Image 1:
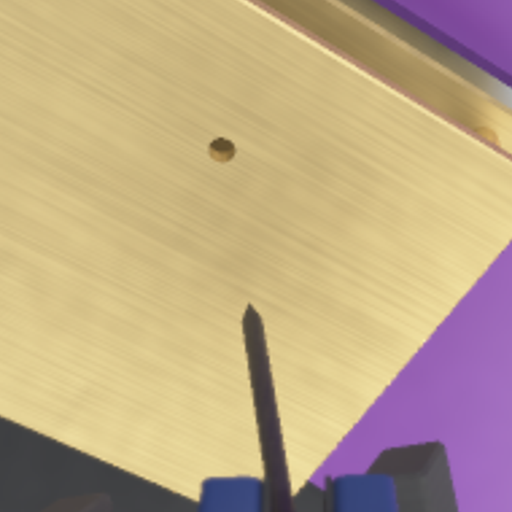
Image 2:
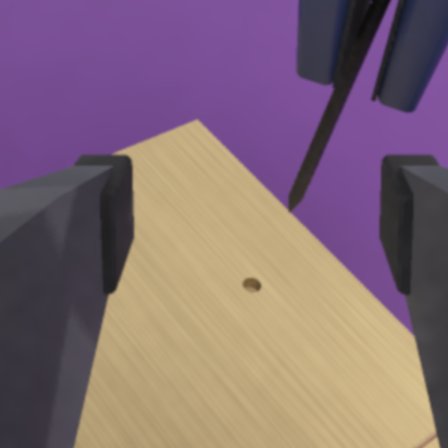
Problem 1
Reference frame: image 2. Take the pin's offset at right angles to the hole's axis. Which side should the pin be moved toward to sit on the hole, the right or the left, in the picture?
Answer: left
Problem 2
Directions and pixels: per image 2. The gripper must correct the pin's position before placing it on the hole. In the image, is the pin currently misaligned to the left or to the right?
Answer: To the right
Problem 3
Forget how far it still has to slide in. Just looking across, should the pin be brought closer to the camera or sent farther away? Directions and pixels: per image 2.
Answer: farther away
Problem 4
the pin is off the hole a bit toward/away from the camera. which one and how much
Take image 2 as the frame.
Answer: toward, 6.0 mm
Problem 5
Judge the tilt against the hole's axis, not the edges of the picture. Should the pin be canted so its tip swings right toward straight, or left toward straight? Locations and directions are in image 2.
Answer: Right
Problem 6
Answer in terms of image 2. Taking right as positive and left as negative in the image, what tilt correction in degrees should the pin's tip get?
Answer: 6.3°
